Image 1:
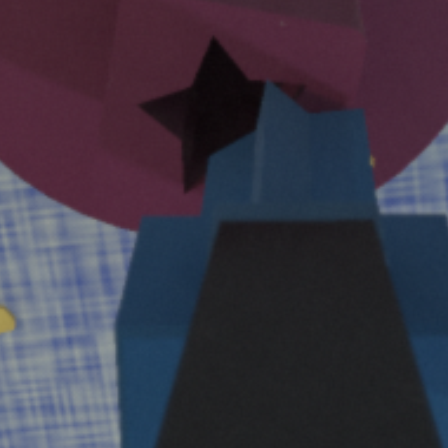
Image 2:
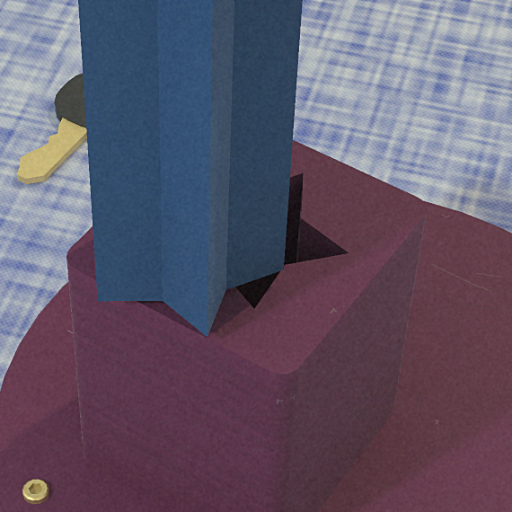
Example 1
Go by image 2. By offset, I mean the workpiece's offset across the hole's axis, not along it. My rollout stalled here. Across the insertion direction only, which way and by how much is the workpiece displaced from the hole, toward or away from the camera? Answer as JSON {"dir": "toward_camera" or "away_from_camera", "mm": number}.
{"dir": "toward_camera", "mm": 9.6}

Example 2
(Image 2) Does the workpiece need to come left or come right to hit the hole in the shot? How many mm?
Right, 10.3 mm

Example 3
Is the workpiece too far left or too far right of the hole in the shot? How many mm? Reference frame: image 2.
Left, 10.3 mm

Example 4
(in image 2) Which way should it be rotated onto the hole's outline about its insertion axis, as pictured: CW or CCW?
CW
